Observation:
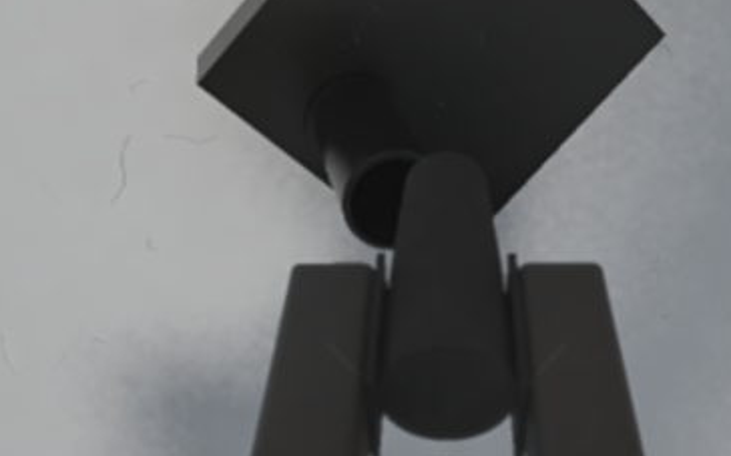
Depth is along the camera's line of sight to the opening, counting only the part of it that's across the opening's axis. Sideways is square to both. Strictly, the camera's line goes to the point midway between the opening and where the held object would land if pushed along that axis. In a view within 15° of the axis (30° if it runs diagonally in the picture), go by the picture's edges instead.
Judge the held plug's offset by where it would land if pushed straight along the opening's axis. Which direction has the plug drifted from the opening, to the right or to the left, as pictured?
It has drifted to the right.

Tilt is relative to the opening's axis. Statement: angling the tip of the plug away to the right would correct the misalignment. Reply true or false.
false

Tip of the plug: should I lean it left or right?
Left.

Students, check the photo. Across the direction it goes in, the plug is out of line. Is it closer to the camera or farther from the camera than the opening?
Closer

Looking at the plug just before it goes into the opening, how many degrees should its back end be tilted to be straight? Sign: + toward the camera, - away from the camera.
+5°
